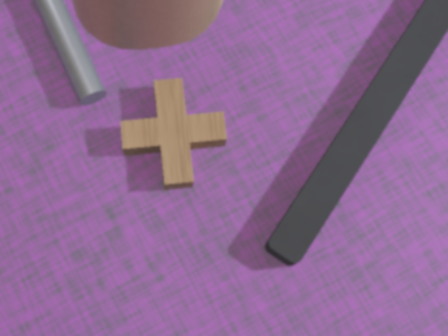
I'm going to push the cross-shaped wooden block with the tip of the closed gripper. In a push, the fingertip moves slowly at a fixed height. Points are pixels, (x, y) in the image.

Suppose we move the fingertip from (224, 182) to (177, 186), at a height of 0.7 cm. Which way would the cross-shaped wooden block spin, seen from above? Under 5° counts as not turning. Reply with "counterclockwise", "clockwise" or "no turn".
clockwise

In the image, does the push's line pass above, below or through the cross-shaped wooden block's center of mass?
Below it

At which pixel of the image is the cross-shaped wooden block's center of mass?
(173, 133)

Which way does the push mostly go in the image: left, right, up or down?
left
